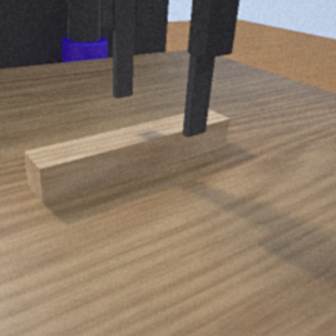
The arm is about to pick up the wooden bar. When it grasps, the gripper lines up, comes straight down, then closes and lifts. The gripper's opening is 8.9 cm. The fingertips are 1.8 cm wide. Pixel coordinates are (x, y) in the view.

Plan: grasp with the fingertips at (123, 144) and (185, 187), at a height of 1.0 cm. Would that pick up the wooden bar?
Yes.
